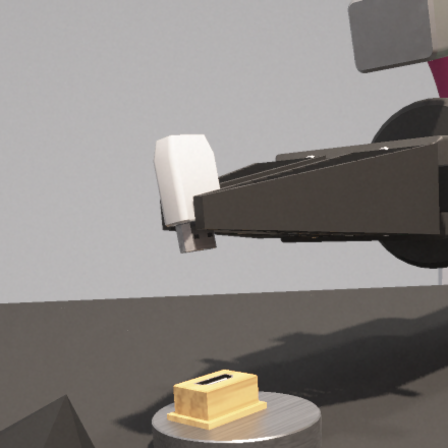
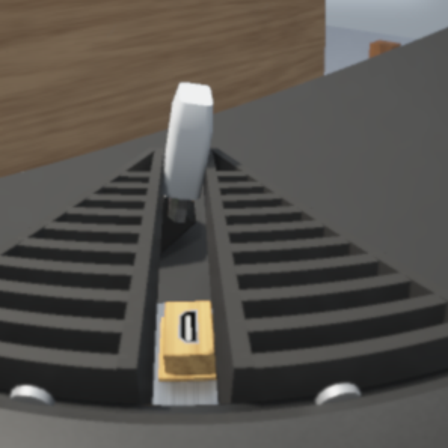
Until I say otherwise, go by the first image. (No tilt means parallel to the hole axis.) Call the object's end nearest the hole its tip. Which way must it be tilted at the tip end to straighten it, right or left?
left
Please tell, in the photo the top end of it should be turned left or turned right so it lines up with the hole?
right
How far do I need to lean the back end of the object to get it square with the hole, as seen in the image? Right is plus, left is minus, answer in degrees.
7°
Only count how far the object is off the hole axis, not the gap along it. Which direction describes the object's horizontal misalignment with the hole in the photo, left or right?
Left
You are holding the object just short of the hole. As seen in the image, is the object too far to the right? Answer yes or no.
No
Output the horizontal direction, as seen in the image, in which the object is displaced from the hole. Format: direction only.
left
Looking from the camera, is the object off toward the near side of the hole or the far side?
Near side
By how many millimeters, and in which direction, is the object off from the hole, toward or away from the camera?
4.8 mm toward the camera
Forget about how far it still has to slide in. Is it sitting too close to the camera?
Yes
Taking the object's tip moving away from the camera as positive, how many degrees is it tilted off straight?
-8°
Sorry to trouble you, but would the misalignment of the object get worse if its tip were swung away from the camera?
No
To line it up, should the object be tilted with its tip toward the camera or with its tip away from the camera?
Tilt it 8° with its tip away from the camera.
